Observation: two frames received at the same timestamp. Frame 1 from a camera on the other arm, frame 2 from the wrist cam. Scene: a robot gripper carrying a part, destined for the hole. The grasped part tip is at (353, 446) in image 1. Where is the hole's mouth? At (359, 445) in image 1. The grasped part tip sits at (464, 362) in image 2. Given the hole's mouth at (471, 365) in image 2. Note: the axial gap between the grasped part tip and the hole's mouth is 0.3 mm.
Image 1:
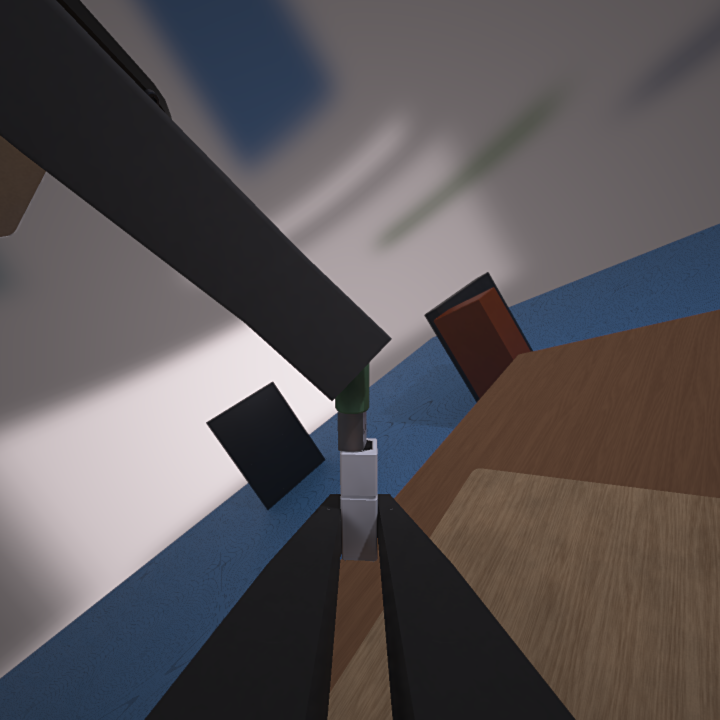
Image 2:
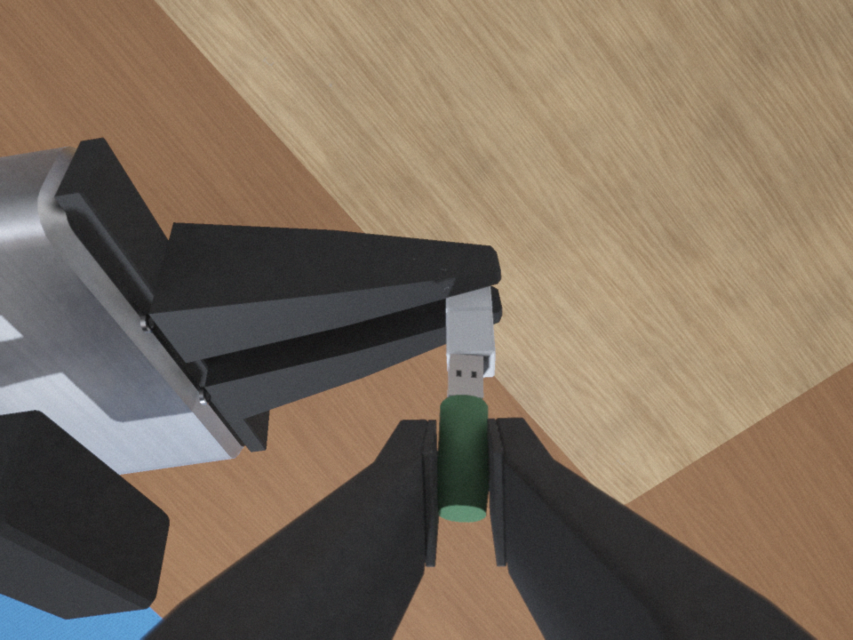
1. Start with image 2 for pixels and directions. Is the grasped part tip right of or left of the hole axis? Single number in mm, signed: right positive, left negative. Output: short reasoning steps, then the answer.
Leading end at (464, 362), hole at (471, 365)
Gap along the axis ≈ 0.3 mm
Pushed straight in, it lands at (464, 361)
Its miss has a component of 6.1 px left
Scale that way ≈ 4.09 px/mm
Offset = 6.1 / 4.09 = 1.5 mm
Final answer: -1.5

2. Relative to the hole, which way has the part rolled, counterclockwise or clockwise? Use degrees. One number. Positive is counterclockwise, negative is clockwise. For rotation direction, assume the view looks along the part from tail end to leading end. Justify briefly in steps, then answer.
Across its leading end, its midline runs from (448, 361) to (481, 364)
Matched to the hole, that would run from (448, 362) to (481, 362)
So it's rolled about 7° clockwise
Final answer: -7

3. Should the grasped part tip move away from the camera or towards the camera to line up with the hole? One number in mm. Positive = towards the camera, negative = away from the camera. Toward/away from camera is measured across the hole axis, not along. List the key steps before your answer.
Image 2: leading end at (464, 362), hole at (471, 365)
Image 1: leading end at (353, 446), hole at (359, 445)
Let g be the gap along the axis, d the offset away from image 2's camera, and s the offset to the right in image 2
s ≈ -1.5 mm
In image 2 it looks -0.8 mm out along the axis: 0.82 g + 0.57 d = -0.8
In image 1 it looks -1.9 mm across the axis (right is positive): 1.0 d + 0.05 s = -1.9
Solving: g = 0.3 mm, d = -1.8 mm
Final answer: -1.8

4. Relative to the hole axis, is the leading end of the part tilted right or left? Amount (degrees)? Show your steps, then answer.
Leading end at (464, 362)
30 mm back along its center line: (462, 479)
If it were straight, that would be at (468, 479)
The difference has a component of 6.1 px left
At about 4.73 px/mm, that's 6.1 / 4.73 = 1.3 mm
Its tail end leans asin(1.3 / 30) = 2° that way, so its leading end points right
Final answer: 2 deg right
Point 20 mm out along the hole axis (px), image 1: (359, 381)
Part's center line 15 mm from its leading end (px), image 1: (352, 398)
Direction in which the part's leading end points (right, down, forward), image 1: [0.01, 0.99, 0.15]
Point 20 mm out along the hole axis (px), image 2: (474, 439)
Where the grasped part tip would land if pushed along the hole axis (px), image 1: (353, 446)
